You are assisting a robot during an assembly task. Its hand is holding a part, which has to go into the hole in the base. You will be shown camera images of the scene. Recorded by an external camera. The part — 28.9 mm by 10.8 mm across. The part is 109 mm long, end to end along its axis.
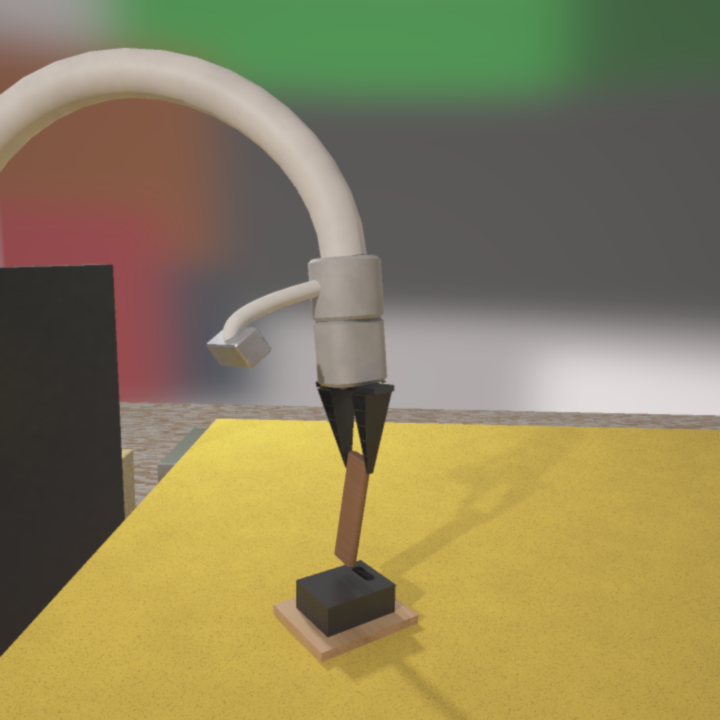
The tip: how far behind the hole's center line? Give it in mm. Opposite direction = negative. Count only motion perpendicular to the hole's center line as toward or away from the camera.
2.2

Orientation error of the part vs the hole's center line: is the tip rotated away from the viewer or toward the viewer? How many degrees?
5 deg away

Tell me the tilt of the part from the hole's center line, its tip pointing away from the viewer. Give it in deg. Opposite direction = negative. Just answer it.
5

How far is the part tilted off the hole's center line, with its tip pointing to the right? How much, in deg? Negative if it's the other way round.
-7

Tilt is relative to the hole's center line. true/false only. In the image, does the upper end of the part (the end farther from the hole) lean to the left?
false

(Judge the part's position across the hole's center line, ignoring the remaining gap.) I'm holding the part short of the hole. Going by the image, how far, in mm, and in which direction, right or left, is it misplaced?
18.3 mm, left

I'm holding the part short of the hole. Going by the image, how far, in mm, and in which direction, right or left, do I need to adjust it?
18.3 mm, right
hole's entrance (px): (363, 573)
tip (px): (344, 560)
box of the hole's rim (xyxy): [352, 566, 374, 580]
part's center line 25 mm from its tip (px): (348, 537)
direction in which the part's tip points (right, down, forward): [-0.14, 0.96, 0.26]
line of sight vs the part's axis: 58 deg
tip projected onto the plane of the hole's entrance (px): (344, 571)
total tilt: 8 deg
